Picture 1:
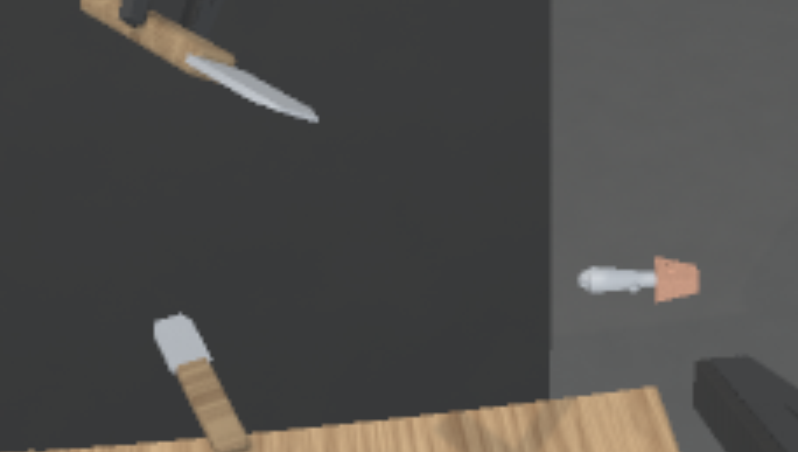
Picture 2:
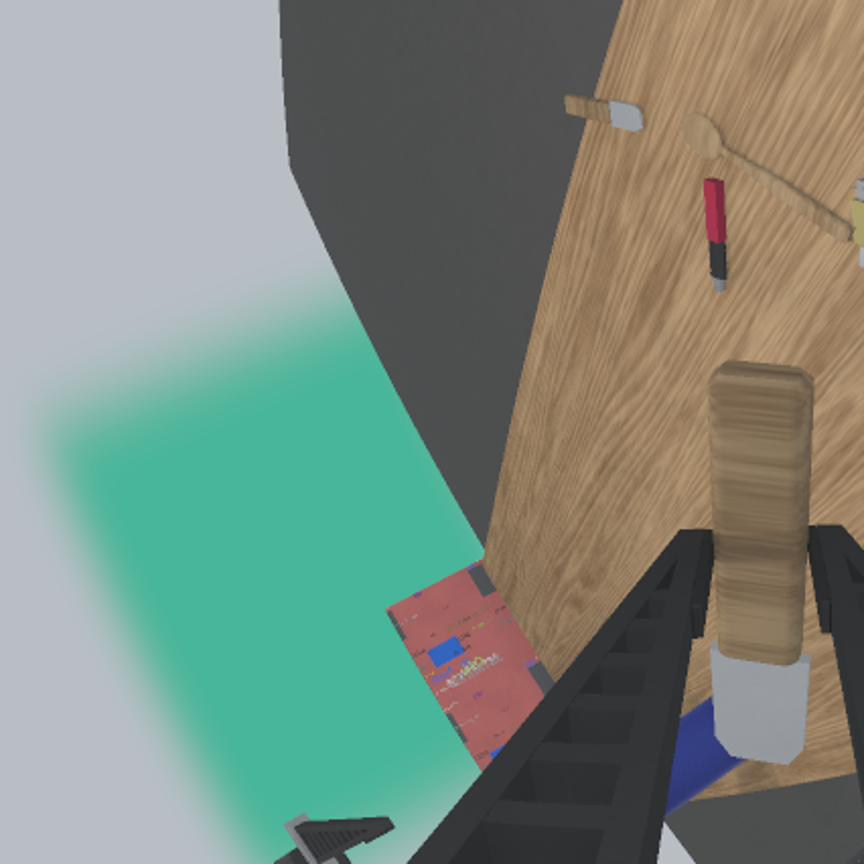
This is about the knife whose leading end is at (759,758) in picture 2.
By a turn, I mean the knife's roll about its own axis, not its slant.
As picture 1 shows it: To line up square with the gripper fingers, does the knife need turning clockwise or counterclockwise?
clockwise
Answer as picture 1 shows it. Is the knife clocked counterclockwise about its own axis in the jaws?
yes
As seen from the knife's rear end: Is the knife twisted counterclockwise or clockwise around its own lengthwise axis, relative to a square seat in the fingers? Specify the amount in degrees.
12 degrees clockwise
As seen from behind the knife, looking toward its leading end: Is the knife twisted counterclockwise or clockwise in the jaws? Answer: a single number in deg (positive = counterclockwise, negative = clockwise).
-12
